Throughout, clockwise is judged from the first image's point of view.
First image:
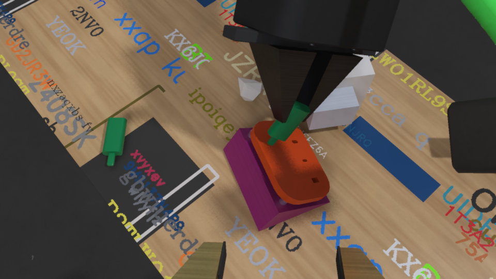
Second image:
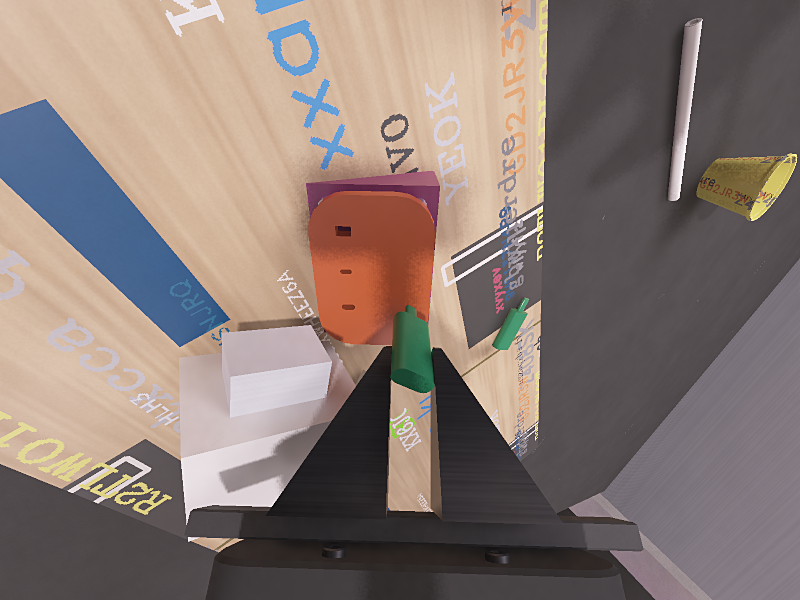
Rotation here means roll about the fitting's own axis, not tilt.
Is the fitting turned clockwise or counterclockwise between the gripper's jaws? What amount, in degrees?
clockwise, 29 degrees
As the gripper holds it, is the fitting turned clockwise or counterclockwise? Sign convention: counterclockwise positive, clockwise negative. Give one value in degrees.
-29
